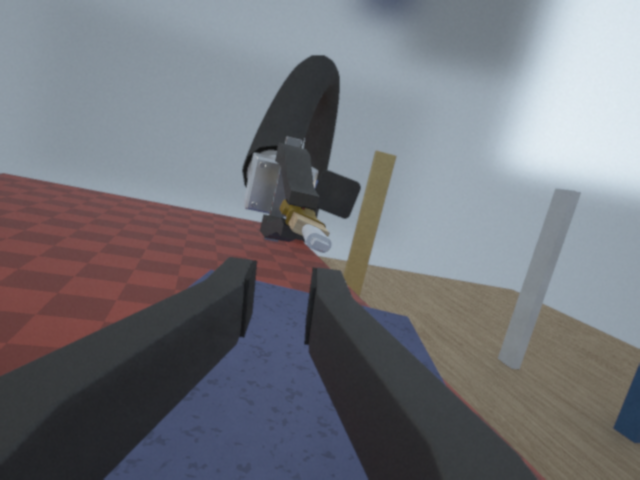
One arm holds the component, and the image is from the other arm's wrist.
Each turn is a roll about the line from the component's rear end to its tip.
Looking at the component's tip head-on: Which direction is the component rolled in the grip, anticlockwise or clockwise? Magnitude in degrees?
12° clockwise
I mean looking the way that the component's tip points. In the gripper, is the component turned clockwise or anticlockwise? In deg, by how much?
12° anticlockwise
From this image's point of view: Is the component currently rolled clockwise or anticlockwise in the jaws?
clockwise
